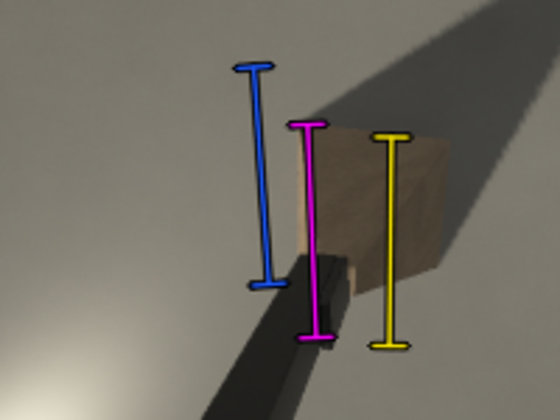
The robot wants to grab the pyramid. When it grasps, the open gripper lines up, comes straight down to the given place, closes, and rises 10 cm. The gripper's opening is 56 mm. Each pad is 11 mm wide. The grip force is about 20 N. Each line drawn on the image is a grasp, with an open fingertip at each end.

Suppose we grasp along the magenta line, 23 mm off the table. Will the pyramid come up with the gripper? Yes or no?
Yes
